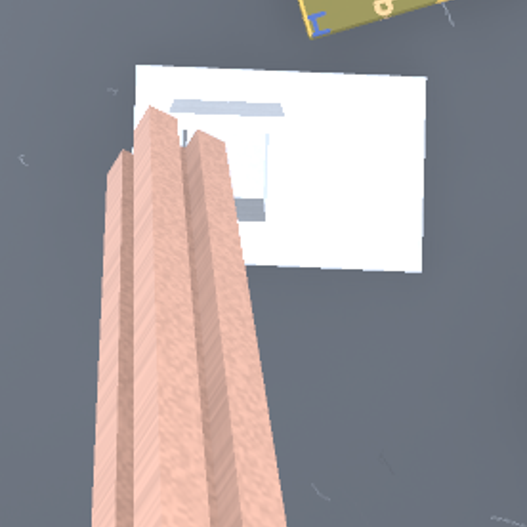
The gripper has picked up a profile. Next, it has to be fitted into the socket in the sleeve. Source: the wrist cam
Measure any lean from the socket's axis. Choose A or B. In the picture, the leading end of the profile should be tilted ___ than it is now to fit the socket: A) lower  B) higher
A
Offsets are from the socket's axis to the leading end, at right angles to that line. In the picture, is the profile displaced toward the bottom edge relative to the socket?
No
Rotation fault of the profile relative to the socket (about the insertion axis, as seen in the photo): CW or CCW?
CW
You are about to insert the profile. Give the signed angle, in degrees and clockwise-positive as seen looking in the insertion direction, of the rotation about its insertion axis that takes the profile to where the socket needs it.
-27°
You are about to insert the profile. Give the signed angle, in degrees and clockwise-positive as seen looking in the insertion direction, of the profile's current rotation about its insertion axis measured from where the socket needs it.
+27°
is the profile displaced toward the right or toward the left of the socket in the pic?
toward the left
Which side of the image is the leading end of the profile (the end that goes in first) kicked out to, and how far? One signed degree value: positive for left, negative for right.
5°
